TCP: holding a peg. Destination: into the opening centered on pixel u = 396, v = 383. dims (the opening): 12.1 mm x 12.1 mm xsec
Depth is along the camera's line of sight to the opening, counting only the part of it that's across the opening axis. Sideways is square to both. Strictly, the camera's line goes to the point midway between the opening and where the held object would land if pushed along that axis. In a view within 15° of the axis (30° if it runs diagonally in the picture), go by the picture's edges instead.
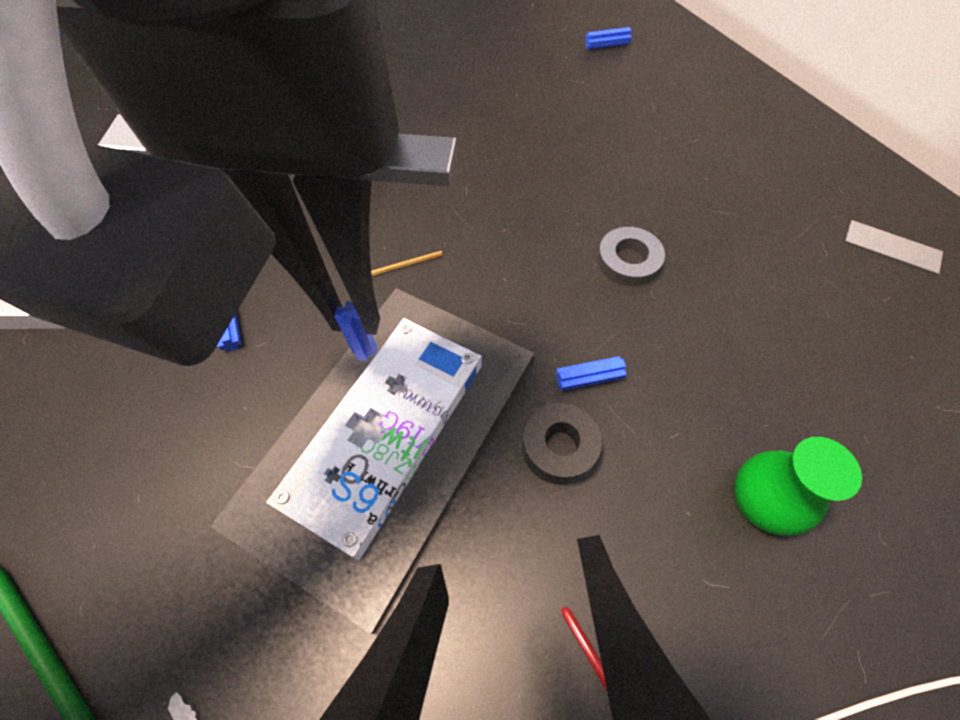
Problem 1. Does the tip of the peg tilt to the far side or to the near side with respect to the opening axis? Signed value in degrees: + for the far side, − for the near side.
2

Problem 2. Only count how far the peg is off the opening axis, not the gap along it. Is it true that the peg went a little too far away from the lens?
Yes

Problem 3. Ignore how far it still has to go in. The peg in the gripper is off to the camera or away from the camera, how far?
Away from the camera, 14.9 mm.

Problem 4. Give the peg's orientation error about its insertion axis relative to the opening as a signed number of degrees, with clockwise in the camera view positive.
-22°

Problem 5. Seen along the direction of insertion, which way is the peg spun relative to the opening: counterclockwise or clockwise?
It's spun counterclockwise.

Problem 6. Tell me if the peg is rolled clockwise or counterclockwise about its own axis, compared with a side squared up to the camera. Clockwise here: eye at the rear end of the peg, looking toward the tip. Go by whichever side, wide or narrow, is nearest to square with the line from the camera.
Clockwise
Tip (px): (365, 350)
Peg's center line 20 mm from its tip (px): (356, 330)
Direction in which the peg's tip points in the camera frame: [0.00, 0.44, 0.90]
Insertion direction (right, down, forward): [0.01, 0.48, 0.88]
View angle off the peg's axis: 30°
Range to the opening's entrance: 28.0 cm
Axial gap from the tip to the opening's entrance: 18.0 mm
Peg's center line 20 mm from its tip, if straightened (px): (356, 329)
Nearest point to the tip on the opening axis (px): (391, 367)
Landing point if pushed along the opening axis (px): (371, 366)
